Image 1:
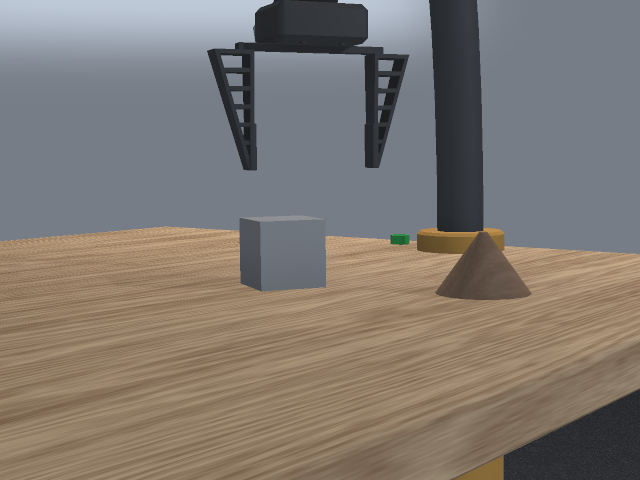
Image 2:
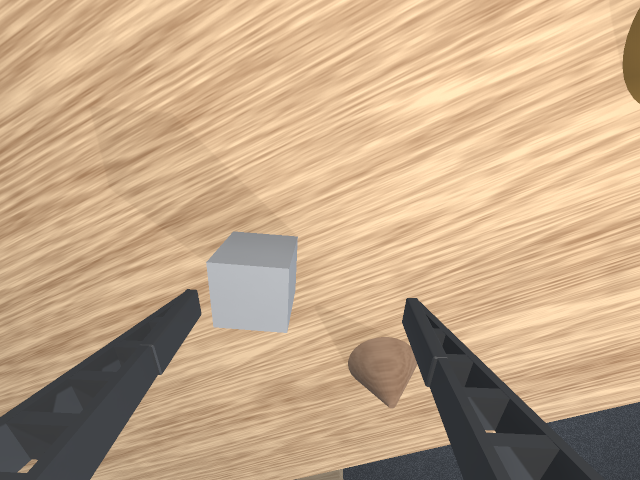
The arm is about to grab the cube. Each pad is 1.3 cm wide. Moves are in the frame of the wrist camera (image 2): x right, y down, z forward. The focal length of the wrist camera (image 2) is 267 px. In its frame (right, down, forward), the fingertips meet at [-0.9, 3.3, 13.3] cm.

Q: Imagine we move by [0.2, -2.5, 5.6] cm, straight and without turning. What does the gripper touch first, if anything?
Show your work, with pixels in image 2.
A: Path of the gripper's tip: [301, 306] to [309, 251]
Height above the table: 9.0 cm to 2.8 cm
After 3.8 cm, a finger hits the cube at [219, 274].
Answer: The cube

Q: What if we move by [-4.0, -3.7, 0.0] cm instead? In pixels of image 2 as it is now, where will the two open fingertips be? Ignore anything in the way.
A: [120, 229] and [323, 236]

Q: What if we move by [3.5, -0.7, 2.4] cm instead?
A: [276, 281] and [449, 288]

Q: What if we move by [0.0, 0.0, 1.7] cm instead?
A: [213, 295] and [394, 302]

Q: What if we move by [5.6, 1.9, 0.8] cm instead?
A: [311, 334] and [505, 342]

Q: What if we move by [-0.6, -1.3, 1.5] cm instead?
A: [201, 272] and [384, 279]

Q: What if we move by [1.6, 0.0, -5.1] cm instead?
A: [177, 340] and [507, 354]

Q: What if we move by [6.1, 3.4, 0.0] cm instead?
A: [321, 369] and [526, 378]

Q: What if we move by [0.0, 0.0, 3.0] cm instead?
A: [221, 290] and [388, 297]
